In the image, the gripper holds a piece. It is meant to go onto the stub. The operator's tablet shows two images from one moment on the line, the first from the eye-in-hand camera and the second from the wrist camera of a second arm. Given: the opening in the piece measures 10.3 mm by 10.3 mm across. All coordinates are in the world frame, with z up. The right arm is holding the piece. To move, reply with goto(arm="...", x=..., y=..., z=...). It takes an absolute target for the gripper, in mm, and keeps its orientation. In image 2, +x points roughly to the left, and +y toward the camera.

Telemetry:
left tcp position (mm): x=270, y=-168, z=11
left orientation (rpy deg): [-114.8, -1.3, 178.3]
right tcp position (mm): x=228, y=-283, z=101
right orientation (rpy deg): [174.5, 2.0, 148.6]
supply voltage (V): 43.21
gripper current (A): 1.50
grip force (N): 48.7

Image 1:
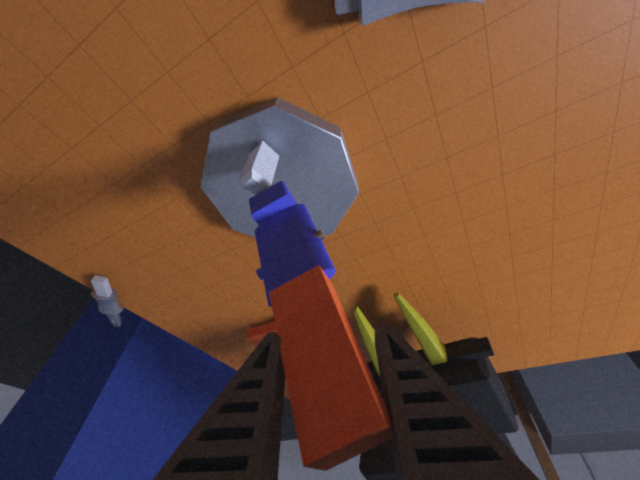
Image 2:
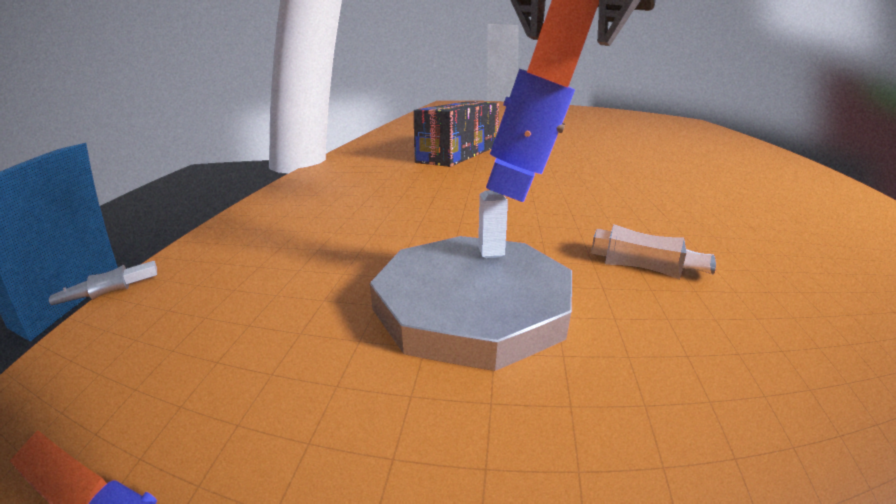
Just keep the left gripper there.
goto(arm="left", x=270, y=-168, z=11)
